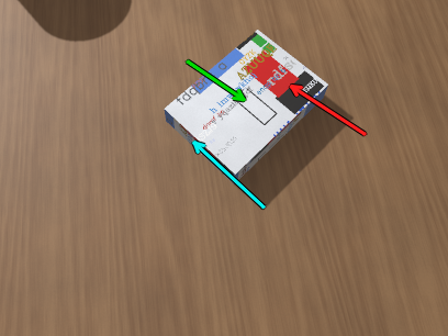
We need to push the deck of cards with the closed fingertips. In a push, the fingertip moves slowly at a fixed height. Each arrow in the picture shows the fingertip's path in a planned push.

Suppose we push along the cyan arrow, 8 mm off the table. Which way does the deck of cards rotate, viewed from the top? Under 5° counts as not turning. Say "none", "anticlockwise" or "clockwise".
clockwise
